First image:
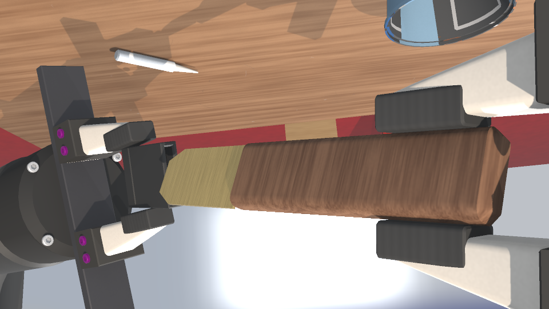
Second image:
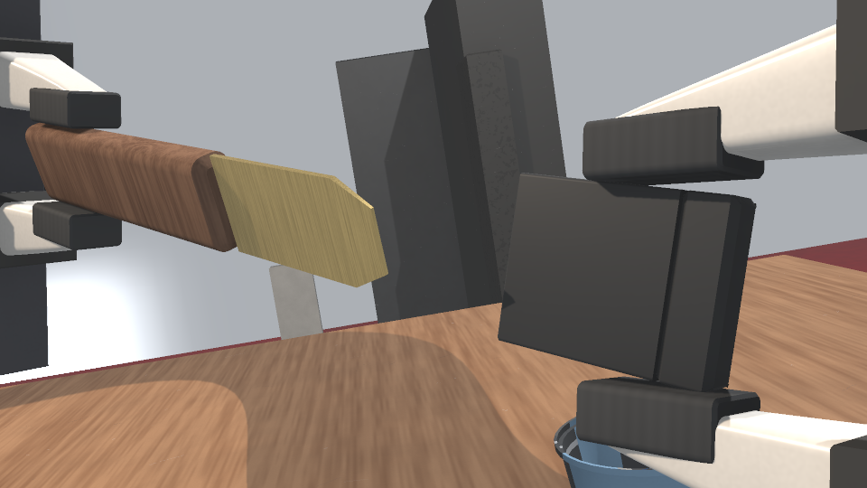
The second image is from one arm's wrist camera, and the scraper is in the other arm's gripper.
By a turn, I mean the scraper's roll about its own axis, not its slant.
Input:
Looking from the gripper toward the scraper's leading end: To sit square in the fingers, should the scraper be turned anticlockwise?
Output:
yes
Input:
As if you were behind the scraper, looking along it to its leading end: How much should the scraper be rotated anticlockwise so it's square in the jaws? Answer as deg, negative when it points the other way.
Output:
+20
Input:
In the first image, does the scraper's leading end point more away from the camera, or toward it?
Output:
away
